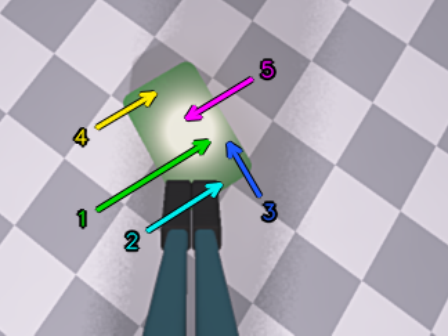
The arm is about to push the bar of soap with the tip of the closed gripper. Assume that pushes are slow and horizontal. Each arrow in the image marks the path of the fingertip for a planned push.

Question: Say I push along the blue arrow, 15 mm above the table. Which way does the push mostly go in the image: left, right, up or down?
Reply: up

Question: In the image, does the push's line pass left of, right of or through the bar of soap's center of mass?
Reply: Right of it

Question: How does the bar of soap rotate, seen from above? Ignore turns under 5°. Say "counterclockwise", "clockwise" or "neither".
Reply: counterclockwise
